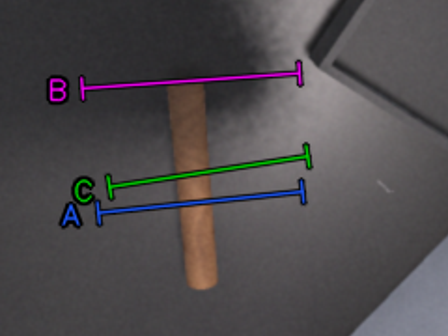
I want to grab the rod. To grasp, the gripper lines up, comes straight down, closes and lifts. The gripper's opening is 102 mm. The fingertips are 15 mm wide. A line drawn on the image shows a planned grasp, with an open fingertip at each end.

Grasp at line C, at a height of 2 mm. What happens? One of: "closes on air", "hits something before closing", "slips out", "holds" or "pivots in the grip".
holds
